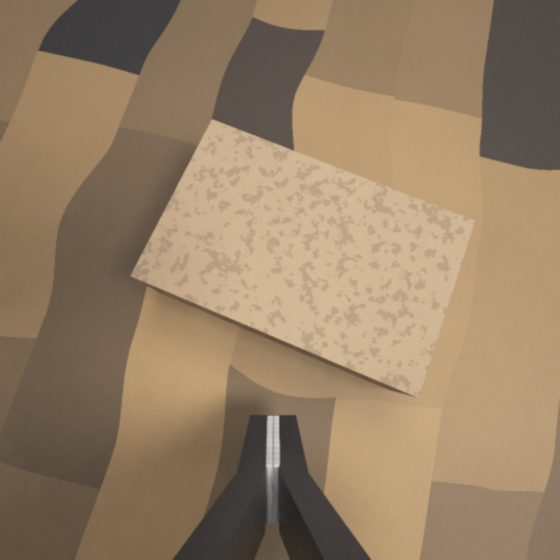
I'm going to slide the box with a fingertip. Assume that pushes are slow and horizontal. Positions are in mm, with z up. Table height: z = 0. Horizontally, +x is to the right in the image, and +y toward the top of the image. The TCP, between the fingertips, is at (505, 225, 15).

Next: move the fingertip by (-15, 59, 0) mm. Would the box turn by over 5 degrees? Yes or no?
Yes

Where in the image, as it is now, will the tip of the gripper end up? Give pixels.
(232, 263)

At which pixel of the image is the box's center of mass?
(303, 259)

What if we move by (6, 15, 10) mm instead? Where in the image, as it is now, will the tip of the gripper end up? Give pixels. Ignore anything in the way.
(293, 396)

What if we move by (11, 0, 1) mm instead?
(307, 442)

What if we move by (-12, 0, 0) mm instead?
(233, 441)

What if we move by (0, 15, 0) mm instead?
(272, 393)
